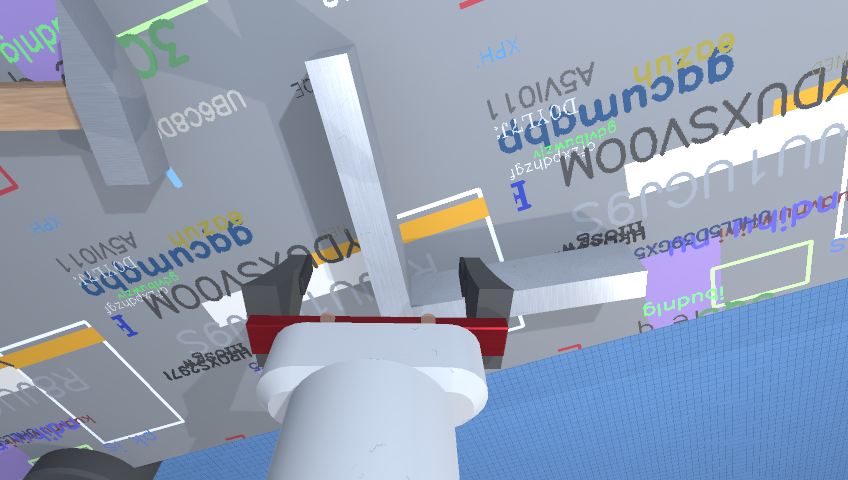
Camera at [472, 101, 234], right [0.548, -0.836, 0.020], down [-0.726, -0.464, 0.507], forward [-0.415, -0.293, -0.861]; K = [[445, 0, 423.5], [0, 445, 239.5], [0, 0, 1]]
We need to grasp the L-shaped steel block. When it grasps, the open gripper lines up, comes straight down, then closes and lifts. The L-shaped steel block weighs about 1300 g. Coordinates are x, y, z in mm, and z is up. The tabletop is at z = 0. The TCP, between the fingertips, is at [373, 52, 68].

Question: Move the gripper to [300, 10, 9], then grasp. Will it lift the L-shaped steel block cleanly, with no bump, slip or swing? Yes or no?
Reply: No

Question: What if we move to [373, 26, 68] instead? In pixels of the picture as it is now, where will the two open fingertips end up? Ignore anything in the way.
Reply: [363, 287] and [504, 289]

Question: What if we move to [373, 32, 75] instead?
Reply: [349, 290] and [495, 292]
